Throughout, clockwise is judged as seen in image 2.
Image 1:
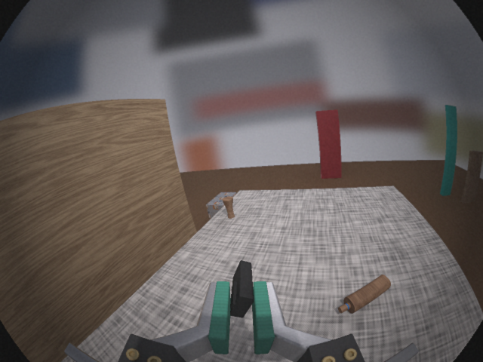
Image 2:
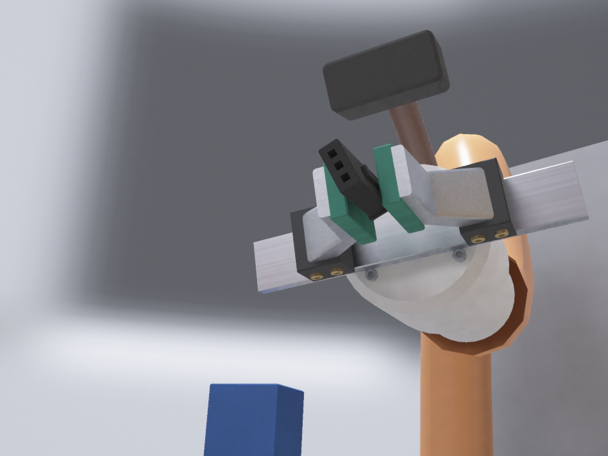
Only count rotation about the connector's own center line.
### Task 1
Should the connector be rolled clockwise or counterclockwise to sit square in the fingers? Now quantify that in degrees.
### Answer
clockwise, 18°
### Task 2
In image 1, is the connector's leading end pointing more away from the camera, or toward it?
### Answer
away
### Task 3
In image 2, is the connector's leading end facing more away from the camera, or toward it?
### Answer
toward
